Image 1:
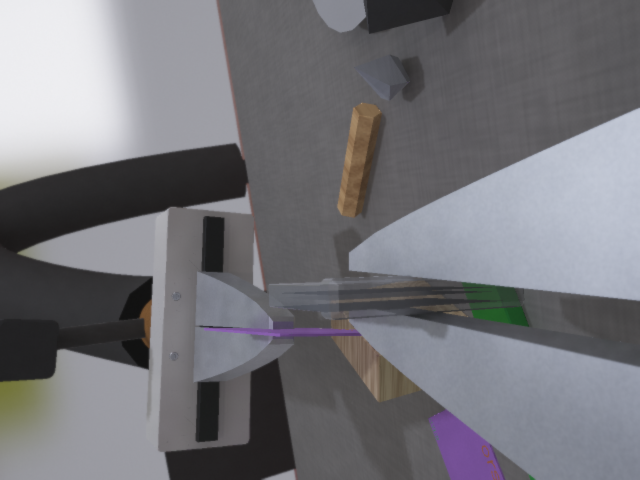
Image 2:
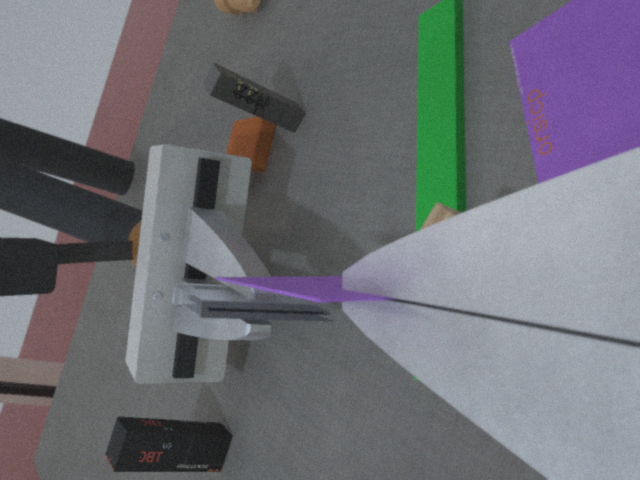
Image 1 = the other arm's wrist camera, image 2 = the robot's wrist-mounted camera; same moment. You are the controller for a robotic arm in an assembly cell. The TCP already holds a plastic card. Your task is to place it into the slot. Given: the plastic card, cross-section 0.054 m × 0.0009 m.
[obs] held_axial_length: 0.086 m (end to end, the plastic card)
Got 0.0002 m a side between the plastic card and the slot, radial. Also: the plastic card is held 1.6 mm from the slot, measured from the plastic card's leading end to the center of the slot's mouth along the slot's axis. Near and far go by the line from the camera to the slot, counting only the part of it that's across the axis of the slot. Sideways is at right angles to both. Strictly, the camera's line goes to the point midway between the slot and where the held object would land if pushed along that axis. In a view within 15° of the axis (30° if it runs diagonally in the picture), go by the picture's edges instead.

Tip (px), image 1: (356,334)
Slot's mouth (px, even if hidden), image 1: (354,291)
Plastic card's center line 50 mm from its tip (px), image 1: (293,330)
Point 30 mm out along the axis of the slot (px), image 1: (313,290)
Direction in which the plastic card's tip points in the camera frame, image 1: [0.45, -0.12, -0.88]
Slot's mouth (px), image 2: (273,311)
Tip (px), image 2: (280,277)
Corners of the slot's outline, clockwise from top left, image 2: (211,307), (329,311), (329,314), (210,311)
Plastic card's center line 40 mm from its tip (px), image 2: (327,285)
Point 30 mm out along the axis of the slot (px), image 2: (305,325)
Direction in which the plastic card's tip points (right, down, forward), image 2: [-0.46, -0.01, 0.89]
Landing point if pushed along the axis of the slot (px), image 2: (279,277)
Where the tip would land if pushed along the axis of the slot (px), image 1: (358,334)

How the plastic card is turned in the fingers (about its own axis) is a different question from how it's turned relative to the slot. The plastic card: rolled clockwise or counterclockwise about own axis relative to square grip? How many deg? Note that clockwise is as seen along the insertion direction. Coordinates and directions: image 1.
0°

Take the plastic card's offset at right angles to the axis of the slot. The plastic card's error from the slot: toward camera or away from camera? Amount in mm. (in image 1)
Away from camera, 3.0 mm.

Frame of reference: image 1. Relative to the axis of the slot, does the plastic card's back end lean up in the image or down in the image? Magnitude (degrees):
Down, 3°

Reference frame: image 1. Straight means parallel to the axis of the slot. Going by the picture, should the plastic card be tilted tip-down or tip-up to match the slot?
tip-down

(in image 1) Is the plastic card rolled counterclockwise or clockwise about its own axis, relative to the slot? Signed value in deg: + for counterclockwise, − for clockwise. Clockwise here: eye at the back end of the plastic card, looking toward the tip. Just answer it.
4
